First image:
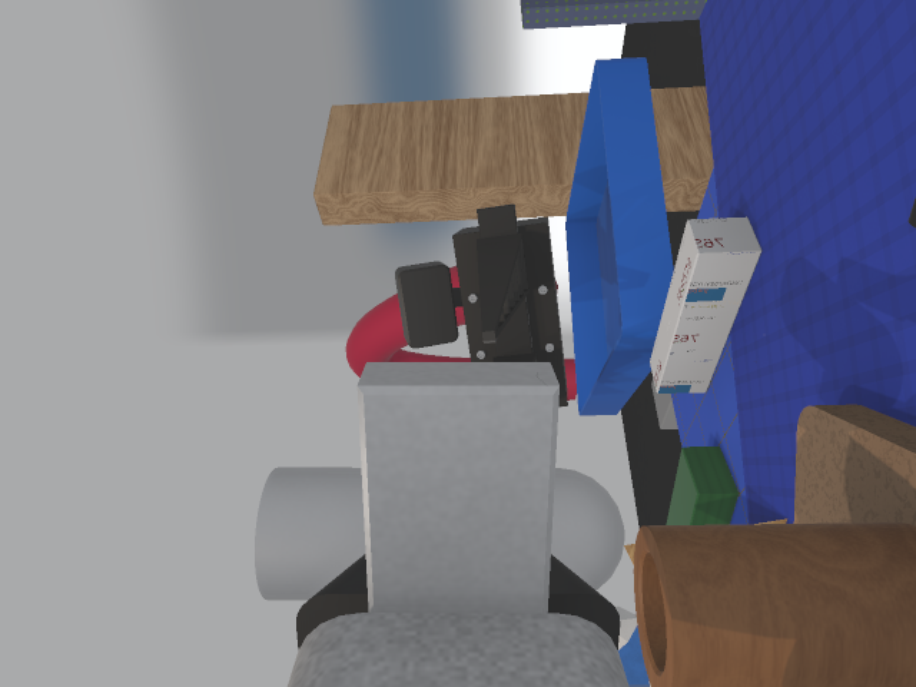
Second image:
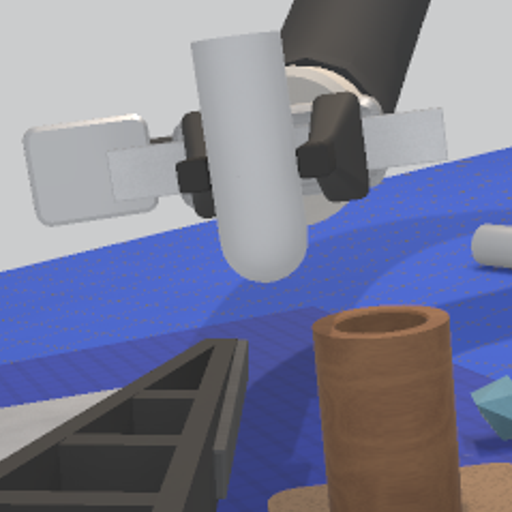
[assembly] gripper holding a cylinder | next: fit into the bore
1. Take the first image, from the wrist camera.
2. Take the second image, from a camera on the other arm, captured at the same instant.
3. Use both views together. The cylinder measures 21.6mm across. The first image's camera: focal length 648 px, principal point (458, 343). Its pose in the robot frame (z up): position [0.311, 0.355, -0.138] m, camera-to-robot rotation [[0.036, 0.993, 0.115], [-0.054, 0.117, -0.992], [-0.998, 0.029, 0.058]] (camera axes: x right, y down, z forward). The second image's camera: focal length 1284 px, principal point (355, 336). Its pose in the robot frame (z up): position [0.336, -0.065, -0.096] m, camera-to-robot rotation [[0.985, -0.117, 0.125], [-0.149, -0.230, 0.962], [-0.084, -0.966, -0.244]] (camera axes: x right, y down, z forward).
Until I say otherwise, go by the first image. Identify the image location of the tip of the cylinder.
(621, 532)

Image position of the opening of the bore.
(651, 610)

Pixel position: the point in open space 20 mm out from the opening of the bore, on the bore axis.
(551, 610)

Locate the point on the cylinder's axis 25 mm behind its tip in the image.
(475, 532)

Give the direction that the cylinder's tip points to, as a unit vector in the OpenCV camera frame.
[1.00, 0.00, 0.00]

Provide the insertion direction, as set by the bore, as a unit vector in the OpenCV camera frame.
[1.00, -0.03, -0.06]

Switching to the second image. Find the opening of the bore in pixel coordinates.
(380, 320)

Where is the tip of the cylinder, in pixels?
(270, 280)

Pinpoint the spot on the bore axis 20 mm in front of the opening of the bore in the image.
(373, 238)

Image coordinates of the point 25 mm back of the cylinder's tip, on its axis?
(255, 180)

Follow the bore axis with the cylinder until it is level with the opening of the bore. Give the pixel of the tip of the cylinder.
(274, 316)

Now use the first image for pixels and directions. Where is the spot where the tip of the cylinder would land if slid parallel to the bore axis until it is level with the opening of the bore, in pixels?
(676, 531)

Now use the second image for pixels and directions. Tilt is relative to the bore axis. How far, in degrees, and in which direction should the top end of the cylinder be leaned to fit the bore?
2° to the right

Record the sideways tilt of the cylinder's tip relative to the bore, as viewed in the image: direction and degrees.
Right, 2°

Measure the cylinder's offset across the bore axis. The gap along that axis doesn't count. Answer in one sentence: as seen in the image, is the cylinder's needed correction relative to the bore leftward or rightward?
Its needed correction is rightward.

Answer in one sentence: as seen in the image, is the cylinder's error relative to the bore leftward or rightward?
Its error is leftward.

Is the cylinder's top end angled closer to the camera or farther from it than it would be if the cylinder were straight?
It's angled farther from the camera.

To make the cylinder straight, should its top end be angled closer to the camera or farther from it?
It should be angled closer to the camera.

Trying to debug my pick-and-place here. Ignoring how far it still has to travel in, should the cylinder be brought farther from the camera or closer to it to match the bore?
Closer
